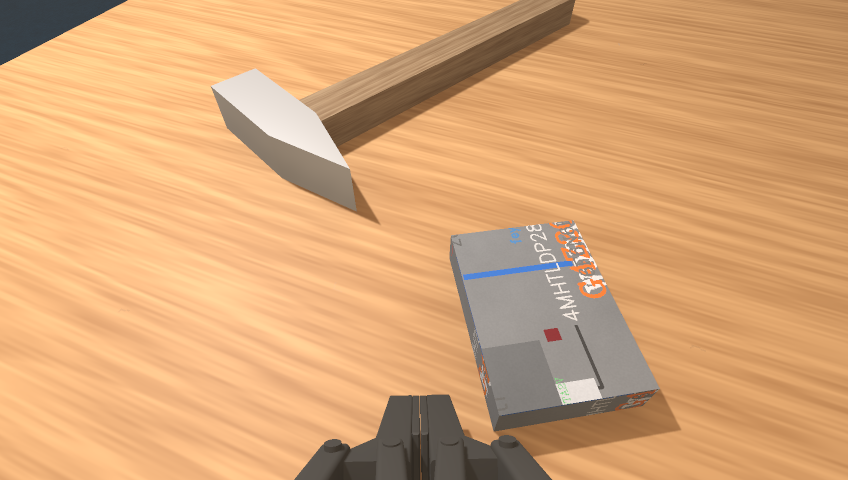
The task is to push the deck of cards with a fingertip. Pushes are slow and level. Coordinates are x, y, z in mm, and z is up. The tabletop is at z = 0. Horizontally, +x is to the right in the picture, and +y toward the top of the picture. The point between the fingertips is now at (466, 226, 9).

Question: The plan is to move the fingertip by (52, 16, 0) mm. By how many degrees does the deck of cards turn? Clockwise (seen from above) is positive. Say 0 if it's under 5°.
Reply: -34

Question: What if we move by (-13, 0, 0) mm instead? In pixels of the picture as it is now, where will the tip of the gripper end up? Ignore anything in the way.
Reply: (383, 418)
